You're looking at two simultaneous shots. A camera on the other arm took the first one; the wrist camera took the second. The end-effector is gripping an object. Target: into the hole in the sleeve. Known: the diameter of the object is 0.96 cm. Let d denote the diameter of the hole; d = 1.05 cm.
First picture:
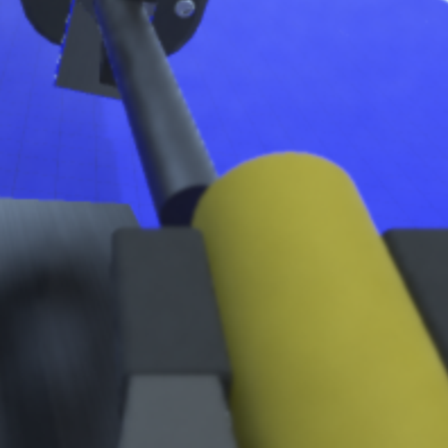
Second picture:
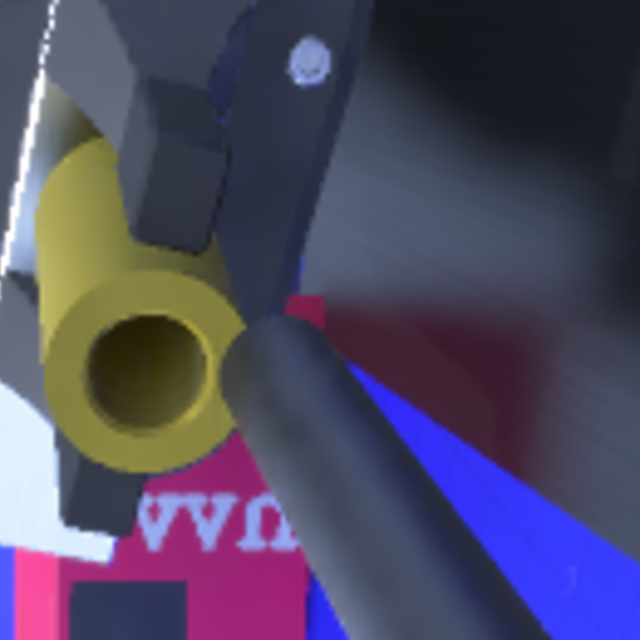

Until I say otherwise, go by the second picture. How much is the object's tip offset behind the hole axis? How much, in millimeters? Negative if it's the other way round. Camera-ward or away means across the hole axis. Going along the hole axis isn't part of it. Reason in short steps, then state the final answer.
The second picture: tip at (277, 374), hole at (148, 375)
The first picture: tip at (195, 215), hole at (275, 222)
Let g be the gap along the axis, d the offset away from the second picture's camera, and s the offset to the right in the second picture
s ≈ 10.4 mm
In the second picture it looks 2.0 mm out along the axis: 0.37 g + 0.92 d - 0.08 s = 2.0
In the first picture it looks 3.9 mm out along the axis: 0.64 g - 0.61 d - 0.47 s = 3.9
Solving: g = 12.0 mm, d = -1.8 mm
Answer: -1.8
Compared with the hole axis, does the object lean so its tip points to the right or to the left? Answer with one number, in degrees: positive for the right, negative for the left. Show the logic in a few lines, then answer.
Tip at (277, 374)
30 mm back along its center line: (367, 515)
If it were straight, that would be at (336, 543)
The difference has a component of 36.6 px to the right
At about 15.32 px/mm, that's 36.6 / 15.32 = 2.4 mm
Its tail end leans asin(2.4 / 30) = 5° that way, so its tip points to the left
Answer: -5
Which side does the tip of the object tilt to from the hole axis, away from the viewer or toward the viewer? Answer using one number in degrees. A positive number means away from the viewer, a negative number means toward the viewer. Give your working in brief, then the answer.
Tip at (277, 374)
30 mm back along its center line: (367, 515)
If it were straight, that would be at (336, 543)
The difference has a component of 17.7 px toward the viewer
At about 13.32 px/mm, that's 17.7 / 13.32 = 1.3 mm
Its tail end leans asin(1.3 / 30) = 2° that way, so its tip points away from the viewer
Answer: +2
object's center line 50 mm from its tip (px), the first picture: (137, 59)
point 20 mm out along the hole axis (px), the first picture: (244, 129)
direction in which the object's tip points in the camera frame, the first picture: [0.08, 0.61, -0.79]
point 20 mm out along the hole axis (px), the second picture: (167, 471)
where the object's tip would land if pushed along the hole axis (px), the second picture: (259, 321)
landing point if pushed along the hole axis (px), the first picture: (207, 277)
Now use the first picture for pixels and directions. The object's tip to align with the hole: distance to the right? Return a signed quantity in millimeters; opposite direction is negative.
+8.9
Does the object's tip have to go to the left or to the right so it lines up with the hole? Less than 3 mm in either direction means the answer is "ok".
right
